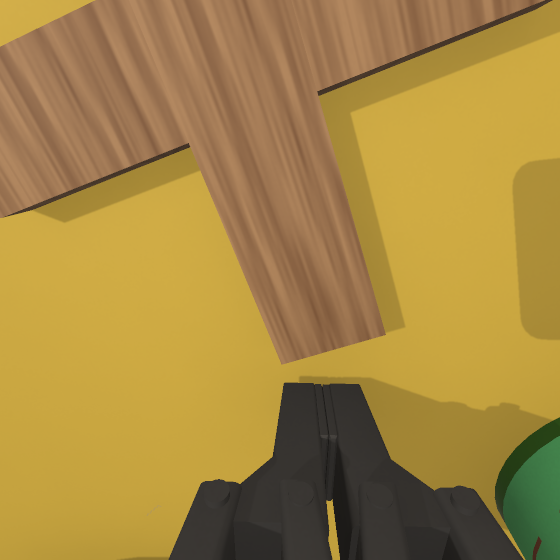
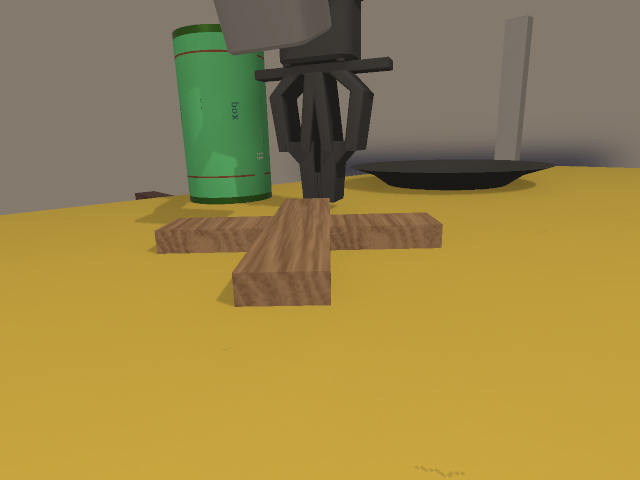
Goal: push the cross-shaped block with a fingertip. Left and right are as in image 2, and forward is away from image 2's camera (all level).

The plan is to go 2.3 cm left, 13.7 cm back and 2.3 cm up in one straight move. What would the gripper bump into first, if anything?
The cross-shaped block
